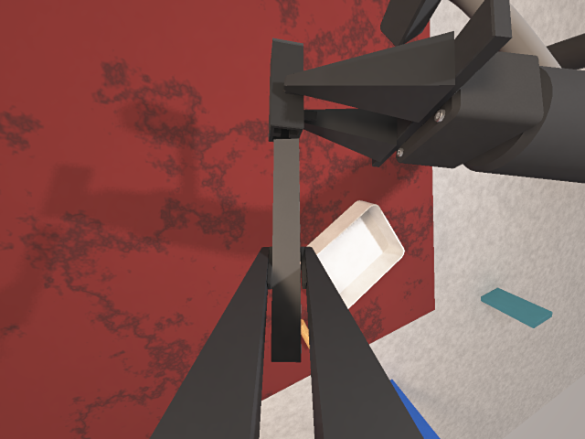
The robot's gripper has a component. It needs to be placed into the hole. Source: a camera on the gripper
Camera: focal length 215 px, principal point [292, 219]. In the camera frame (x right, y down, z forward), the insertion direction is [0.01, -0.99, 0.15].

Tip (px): [287, 145]
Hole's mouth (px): [285, 135]
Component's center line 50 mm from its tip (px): [287, 250]
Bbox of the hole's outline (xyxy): [272, 127, 298, 142]
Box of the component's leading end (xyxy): [274, 138, 299, 151]
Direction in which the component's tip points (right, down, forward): [0.00, -0.98, 0.20]
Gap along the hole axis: 0.79 cm
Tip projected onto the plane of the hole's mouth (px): [287, 129]
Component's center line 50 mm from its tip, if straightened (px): [286, 250]
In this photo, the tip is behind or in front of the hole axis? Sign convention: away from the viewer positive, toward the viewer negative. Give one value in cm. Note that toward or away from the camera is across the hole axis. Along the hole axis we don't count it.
-0.53
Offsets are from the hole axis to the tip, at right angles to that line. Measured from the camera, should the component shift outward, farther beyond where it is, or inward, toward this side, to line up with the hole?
Outward
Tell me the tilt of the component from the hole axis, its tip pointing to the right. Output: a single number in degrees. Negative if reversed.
0
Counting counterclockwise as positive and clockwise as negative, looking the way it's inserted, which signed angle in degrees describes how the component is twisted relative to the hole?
13°
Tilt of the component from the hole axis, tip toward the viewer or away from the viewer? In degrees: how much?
Away, 3°
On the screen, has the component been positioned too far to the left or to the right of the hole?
It has been positioned too far to the right.
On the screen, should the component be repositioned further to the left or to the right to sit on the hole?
It should be repositioned further to the left.
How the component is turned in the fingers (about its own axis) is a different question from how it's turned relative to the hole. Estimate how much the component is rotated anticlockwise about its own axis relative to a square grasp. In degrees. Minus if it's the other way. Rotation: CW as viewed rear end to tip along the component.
4
